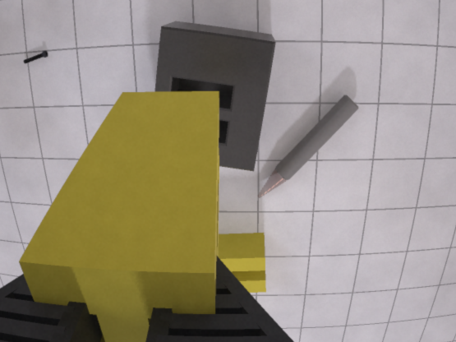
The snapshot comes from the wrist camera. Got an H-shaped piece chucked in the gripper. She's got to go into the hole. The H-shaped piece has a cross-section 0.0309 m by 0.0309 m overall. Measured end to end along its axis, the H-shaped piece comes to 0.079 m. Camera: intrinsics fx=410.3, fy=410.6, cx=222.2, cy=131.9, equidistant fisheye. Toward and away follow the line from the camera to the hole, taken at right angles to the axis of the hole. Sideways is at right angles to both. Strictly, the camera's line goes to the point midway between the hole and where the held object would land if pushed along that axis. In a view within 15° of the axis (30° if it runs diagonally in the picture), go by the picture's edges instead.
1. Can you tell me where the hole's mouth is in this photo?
(198, 111)

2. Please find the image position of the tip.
(172, 135)

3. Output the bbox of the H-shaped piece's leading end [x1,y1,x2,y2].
[122, 91, 219, 176]

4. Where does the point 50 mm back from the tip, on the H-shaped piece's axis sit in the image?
(148, 231)

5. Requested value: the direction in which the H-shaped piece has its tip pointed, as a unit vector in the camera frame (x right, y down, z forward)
[0.00, -0.42, 0.91]

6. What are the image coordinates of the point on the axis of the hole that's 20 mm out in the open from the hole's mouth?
(193, 122)

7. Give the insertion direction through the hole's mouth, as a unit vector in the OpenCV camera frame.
[0.07, -0.33, 0.94]

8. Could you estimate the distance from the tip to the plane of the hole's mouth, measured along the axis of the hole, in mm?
83.9 mm

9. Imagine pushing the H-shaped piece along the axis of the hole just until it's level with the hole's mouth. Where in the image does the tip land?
(201, 82)

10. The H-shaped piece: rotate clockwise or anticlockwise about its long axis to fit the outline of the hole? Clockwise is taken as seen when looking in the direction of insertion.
clockwise

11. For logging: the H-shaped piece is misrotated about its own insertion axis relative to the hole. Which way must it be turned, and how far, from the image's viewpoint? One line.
clockwise 7 degrees

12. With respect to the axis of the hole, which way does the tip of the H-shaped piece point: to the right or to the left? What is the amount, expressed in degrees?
left, 6°

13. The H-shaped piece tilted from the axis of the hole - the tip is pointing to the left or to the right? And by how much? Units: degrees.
left, 6°

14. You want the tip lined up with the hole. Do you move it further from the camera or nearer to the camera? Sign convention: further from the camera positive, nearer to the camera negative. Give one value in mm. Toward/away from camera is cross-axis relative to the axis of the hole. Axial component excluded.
15.1

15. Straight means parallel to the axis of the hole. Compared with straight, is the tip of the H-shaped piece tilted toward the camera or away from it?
The tip is tilted 4° toward the camera.

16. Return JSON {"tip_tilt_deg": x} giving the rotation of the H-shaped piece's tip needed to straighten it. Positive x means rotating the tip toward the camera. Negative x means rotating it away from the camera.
{"tip_tilt_deg": -4}

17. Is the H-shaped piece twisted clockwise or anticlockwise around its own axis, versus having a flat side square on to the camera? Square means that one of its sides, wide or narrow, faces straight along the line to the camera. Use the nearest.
anticlockwise

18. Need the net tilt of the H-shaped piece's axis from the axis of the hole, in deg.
7°
